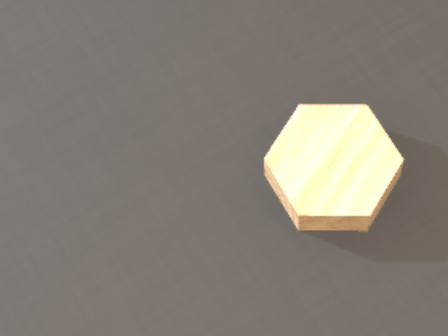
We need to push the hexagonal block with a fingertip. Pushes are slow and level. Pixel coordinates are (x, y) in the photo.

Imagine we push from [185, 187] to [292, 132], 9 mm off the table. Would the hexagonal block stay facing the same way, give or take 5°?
No.
